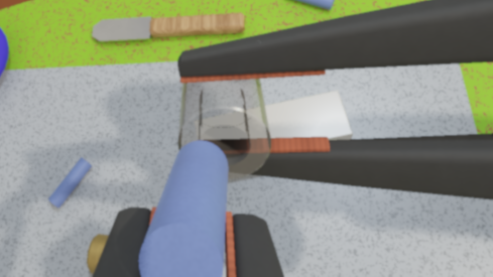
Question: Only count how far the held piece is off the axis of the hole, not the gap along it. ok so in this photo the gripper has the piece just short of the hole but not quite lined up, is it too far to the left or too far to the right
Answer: too far to the left
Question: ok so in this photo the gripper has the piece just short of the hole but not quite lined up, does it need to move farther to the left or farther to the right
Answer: farther to the right
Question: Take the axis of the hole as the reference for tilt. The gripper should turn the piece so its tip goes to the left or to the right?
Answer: So the tip goes to the left.
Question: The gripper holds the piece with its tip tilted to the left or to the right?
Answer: The tip is tilted to the right.
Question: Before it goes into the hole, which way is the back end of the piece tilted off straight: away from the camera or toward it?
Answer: The back end is tilted 23° toward the camera.
